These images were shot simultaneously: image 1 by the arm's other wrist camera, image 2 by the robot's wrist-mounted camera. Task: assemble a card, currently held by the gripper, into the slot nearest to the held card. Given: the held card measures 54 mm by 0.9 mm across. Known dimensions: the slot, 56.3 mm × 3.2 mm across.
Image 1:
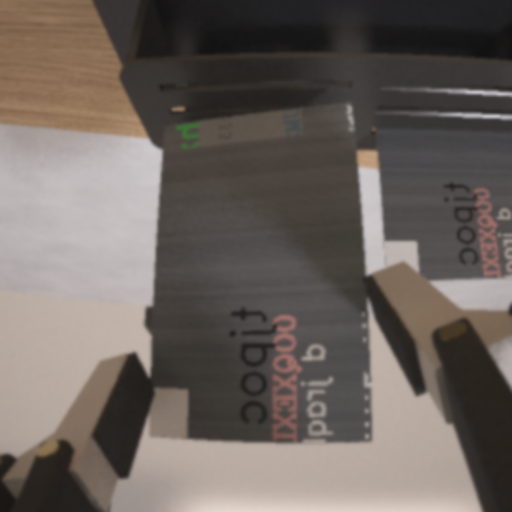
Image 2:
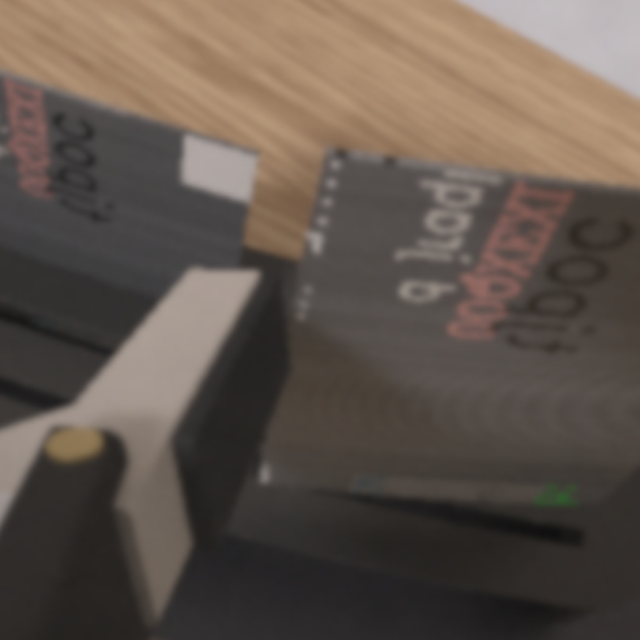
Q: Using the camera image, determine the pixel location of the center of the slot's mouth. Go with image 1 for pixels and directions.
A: (254, 85)

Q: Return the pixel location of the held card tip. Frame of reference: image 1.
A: (254, 113)

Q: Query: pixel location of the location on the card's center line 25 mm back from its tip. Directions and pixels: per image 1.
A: (255, 197)

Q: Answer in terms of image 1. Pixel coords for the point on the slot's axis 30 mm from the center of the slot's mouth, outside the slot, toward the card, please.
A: (249, 176)

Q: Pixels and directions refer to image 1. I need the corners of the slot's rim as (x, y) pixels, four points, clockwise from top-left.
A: (159, 85), (350, 81), (350, 88), (162, 91)

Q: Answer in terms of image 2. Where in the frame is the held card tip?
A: (432, 496)

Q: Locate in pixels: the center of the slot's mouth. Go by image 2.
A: (423, 505)

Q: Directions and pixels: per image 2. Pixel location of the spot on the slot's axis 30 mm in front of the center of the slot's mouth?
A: (468, 453)

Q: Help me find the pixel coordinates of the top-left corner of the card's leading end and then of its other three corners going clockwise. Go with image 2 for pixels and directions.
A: (267, 479), (588, 500), (589, 505), (267, 484)

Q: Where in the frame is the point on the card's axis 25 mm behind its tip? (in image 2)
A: (468, 438)

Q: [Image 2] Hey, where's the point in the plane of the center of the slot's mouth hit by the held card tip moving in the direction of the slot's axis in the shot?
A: (417, 513)

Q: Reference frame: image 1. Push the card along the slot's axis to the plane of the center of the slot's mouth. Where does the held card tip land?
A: (256, 81)

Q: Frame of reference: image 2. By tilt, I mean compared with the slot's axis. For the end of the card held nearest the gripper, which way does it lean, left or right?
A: left

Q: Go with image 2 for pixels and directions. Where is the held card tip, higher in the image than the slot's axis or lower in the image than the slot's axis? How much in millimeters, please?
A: 1 mm lower

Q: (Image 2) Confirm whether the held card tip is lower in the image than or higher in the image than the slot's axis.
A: Lower

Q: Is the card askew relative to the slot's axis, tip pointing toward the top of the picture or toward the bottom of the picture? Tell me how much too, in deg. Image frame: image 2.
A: 3° down

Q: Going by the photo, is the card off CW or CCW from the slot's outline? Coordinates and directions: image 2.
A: It's off 9° CCW.

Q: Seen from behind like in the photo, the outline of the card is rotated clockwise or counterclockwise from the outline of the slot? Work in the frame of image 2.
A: counterclockwise

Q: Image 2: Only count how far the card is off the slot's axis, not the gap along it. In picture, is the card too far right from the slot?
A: No

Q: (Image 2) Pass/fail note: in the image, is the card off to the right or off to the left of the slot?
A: Off to the left
